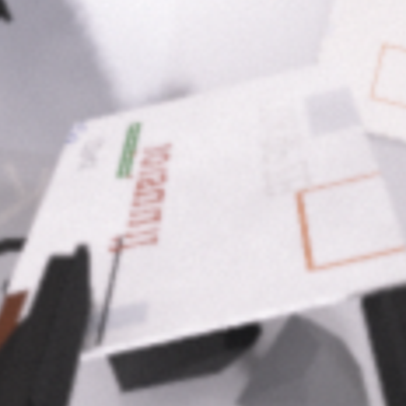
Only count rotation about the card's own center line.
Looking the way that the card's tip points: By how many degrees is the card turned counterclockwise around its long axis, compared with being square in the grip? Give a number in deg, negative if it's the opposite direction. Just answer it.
15

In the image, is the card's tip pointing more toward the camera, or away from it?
Away
